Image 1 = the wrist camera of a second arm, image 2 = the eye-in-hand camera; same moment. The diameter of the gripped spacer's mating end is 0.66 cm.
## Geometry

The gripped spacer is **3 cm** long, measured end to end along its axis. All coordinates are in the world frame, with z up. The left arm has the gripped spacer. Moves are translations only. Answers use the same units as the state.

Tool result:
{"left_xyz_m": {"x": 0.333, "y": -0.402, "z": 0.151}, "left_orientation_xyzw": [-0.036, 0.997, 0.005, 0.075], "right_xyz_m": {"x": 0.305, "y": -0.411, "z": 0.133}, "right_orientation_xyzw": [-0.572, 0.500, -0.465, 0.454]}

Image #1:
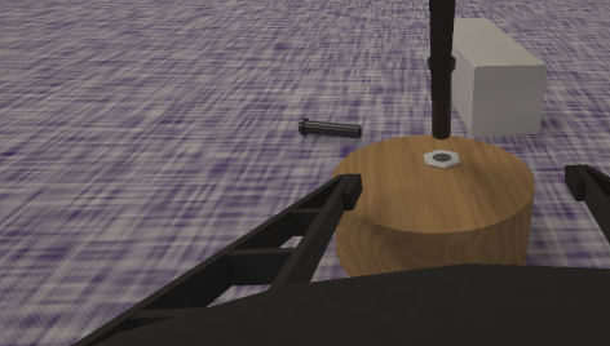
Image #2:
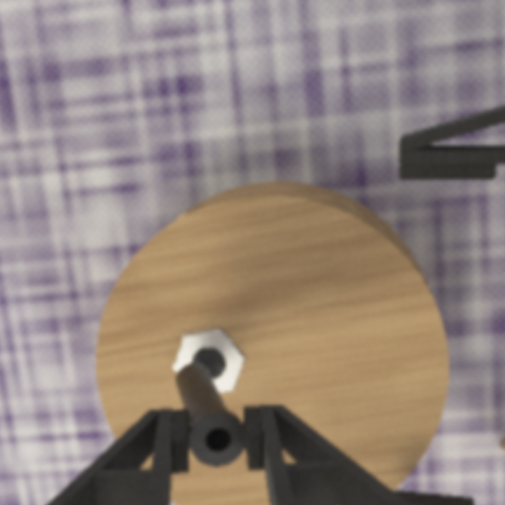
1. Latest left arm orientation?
[-0.036, 0.997, 0.005, 0.075]
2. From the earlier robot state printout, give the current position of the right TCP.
{"x": 0.305, "y": -0.411, "z": 0.133}
